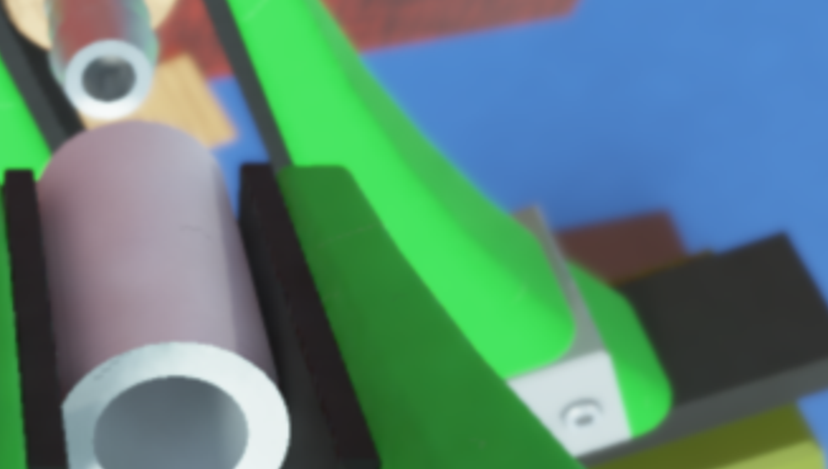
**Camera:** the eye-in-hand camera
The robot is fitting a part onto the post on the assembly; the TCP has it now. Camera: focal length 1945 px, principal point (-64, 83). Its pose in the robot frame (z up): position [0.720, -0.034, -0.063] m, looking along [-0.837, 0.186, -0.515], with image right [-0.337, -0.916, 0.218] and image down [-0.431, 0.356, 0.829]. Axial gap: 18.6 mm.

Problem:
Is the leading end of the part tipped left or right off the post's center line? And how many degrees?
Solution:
0°
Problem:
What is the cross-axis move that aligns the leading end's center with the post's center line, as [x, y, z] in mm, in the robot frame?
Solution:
[0.0, 0.0, 0.0]
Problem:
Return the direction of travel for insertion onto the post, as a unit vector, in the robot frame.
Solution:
[-0.53, 0.00, -0.85]
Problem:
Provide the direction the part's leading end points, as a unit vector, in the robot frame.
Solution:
[-0.53, 0.00, -0.85]
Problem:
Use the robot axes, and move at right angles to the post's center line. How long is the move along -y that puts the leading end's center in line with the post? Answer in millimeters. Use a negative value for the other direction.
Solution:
0.0
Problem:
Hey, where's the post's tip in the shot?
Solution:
(108, 79)
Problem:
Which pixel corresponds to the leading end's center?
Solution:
(129, 202)
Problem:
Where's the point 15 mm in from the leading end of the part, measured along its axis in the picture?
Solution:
(151, 325)
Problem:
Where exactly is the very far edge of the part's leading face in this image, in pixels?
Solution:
(144, 281)
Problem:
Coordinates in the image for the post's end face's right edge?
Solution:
(151, 71)
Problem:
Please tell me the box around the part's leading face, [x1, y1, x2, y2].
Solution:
[32, 117, 227, 283]
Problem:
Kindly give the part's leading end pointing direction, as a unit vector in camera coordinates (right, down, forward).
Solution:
[0.00, -0.48, 0.88]
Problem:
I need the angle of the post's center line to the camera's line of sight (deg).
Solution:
29
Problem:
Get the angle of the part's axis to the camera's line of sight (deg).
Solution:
32
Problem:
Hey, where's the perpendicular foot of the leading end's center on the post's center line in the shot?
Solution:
(130, 202)
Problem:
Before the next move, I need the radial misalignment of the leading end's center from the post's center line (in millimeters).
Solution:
0.1
